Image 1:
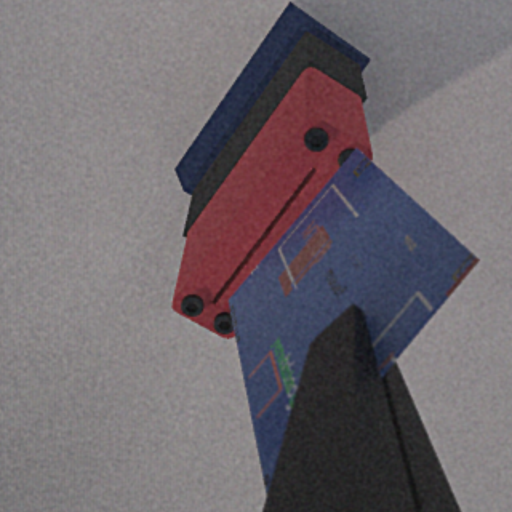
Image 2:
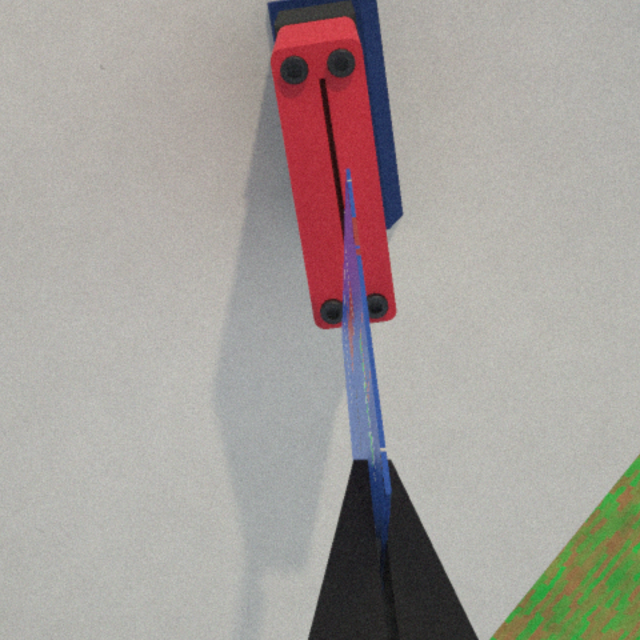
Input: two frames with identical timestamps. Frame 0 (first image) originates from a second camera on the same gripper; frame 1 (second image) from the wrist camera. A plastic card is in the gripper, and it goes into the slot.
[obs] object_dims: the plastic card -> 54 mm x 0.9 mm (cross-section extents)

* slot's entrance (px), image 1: [262, 238]
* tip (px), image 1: [293, 224]
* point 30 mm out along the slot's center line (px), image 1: [258, 302]
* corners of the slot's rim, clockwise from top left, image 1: [311, 170], [315, 172], [216, 303], [212, 301]
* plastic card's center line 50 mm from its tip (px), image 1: [331, 297]
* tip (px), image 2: [345, 259]
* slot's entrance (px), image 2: [337, 183]
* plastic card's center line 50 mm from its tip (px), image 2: [362, 419]
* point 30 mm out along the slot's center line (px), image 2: [340, 226]
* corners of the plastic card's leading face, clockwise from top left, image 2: [345, 173], [349, 173], [345, 333], [341, 333]
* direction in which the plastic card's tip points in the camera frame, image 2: [-0.04, -0.59, 0.81]
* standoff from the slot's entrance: 12.8 mm
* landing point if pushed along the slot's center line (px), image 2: [343, 239]
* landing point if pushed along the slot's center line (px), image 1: [293, 200]
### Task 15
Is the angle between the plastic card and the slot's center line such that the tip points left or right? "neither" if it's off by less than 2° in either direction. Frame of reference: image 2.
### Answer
neither
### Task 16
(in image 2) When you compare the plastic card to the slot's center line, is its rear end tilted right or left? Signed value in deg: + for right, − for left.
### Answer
1
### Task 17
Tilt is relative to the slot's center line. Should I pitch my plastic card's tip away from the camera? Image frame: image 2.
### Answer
Yes.
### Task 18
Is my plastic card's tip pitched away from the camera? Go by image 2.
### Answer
No.
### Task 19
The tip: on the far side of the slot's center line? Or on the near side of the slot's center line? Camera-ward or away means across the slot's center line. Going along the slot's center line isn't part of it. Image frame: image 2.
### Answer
far side
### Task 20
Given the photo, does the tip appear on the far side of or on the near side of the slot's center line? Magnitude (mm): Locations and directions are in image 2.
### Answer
far side, 15.5 mm
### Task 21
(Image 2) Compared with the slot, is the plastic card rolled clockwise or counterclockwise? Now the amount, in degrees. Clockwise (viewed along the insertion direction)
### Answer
clockwise, 8°
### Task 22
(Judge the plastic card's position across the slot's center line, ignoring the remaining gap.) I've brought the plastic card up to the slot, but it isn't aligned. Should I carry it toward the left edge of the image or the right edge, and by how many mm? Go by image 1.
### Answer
The left edge, 8.6 mm
